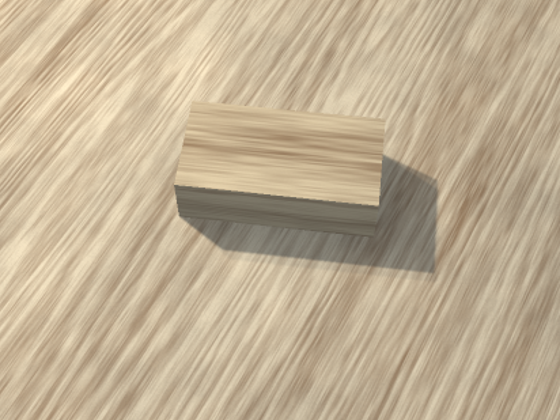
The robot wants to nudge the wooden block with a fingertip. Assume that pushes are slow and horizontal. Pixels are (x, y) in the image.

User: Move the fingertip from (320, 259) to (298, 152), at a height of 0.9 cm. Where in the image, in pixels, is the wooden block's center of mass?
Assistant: (281, 168)

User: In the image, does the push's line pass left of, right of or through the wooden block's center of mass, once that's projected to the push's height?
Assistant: Right of it

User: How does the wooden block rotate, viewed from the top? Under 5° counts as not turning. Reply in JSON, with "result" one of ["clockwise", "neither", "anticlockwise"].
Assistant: {"result": "anticlockwise"}
